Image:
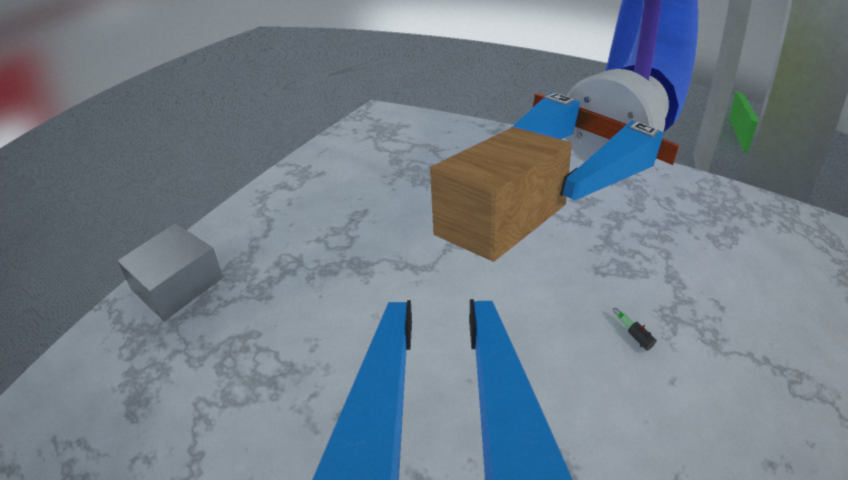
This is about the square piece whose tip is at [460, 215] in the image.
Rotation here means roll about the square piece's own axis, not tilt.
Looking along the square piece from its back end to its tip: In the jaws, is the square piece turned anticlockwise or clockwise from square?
clockwise
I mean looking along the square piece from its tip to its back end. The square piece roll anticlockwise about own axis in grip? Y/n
yes
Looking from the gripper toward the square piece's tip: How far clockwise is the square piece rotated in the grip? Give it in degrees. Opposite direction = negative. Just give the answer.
7
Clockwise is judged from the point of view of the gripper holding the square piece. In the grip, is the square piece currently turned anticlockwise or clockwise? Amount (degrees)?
clockwise, 7 degrees
